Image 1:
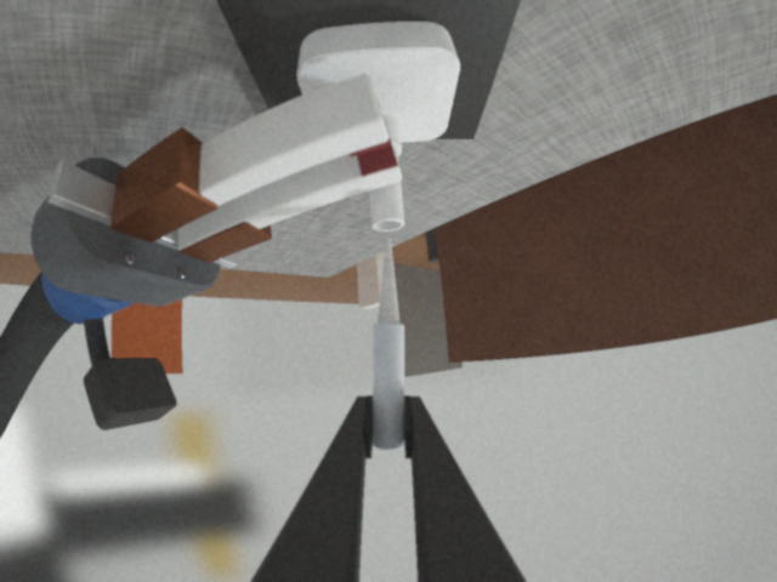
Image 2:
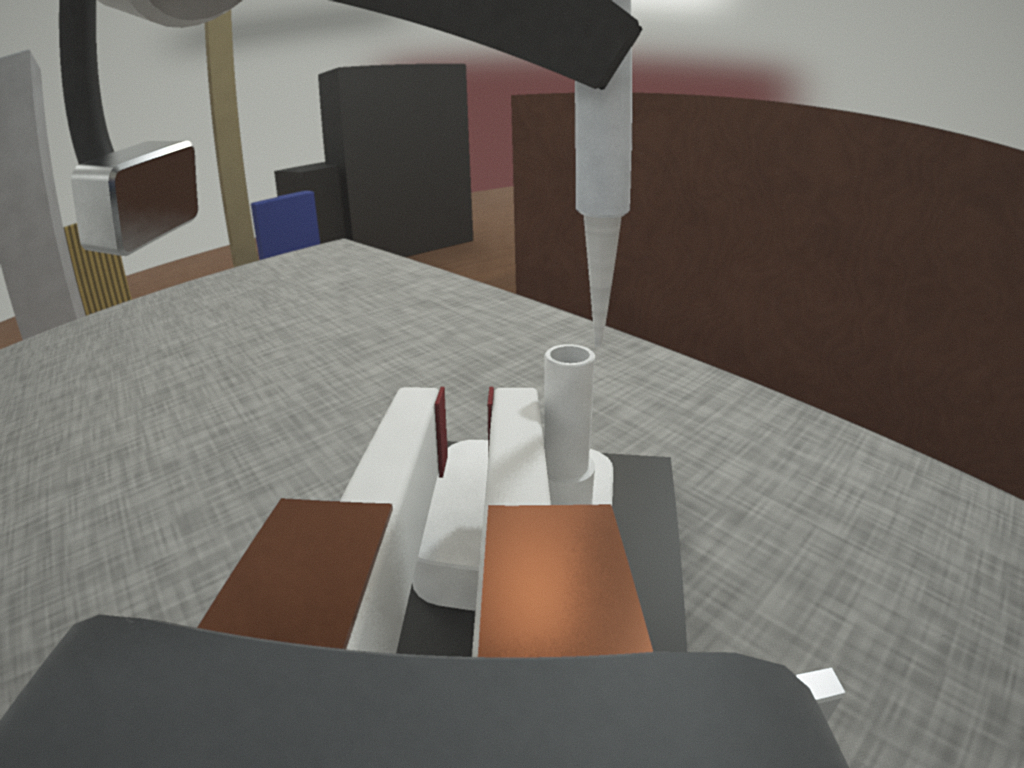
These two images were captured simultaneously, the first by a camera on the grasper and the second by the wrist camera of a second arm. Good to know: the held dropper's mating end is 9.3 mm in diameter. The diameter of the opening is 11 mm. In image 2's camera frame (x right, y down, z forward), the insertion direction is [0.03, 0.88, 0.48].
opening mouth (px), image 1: (388, 225)
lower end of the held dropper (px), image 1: (388, 239)
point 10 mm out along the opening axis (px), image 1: (390, 248)
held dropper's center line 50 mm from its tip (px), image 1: (388, 355)
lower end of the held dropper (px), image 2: (598, 345)
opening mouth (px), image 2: (569, 354)
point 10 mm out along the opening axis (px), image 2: (570, 320)
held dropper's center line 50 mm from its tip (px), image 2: (603, 158)
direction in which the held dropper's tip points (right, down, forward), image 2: [0.04, 0.84, 0.54]
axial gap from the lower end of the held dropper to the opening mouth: 0.32 cm
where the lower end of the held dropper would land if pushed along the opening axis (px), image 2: (597, 356)
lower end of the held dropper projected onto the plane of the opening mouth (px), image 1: (387, 232)
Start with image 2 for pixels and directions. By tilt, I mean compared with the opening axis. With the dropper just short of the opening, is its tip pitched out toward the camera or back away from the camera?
Back away from the camera
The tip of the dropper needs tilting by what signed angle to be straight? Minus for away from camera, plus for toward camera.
+4°
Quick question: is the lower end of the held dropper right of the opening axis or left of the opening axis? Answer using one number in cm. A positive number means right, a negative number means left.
0.76
